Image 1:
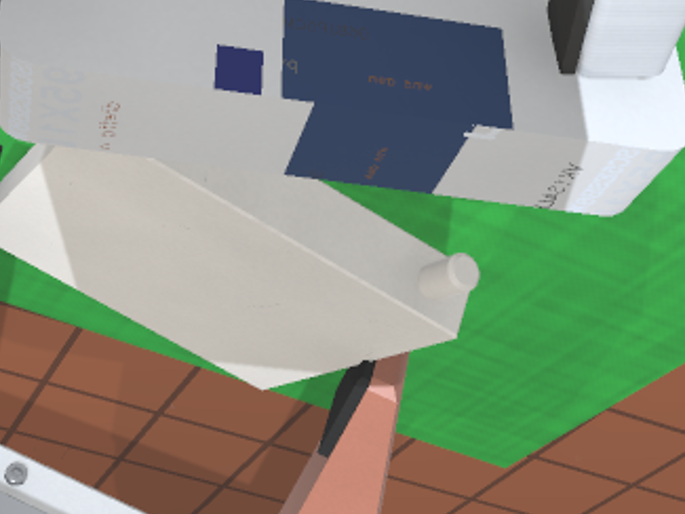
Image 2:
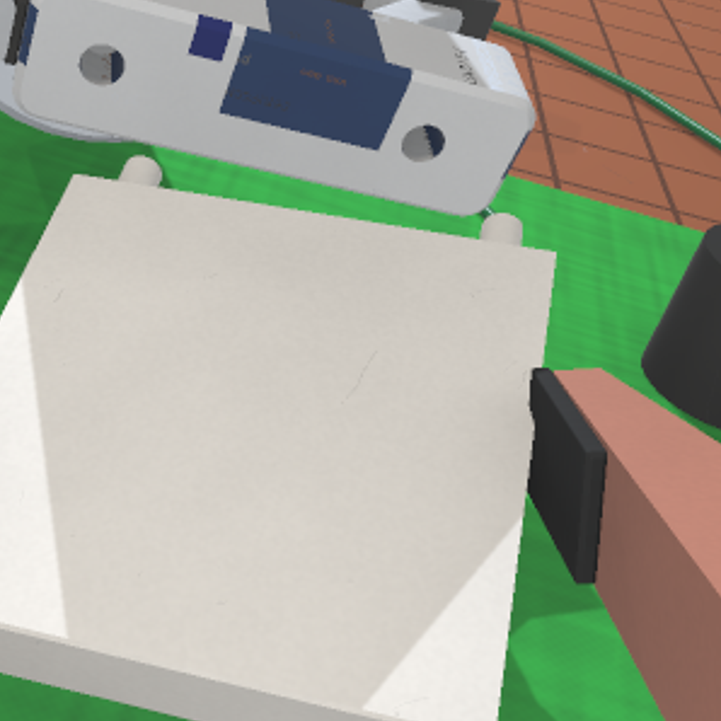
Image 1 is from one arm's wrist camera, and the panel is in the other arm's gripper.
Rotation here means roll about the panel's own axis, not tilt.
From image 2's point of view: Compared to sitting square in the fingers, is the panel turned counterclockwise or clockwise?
Clockwise
